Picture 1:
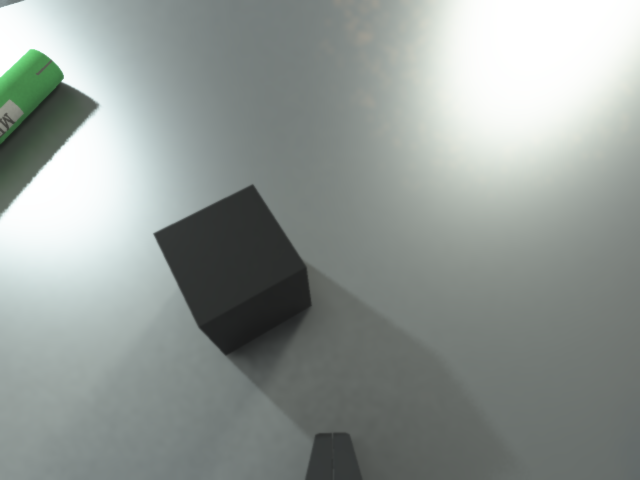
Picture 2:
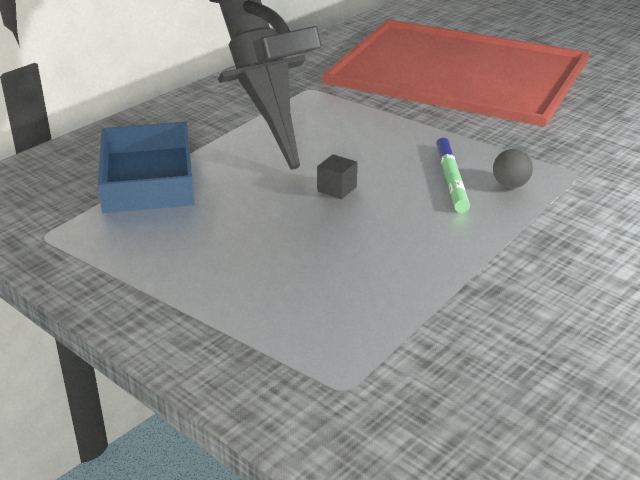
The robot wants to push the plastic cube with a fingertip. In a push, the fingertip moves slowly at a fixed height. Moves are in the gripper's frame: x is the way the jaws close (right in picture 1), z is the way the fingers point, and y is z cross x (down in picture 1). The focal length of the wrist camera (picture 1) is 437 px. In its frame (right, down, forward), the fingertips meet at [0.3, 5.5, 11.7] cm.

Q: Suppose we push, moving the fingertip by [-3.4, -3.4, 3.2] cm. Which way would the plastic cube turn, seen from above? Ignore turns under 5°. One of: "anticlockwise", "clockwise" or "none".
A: clockwise
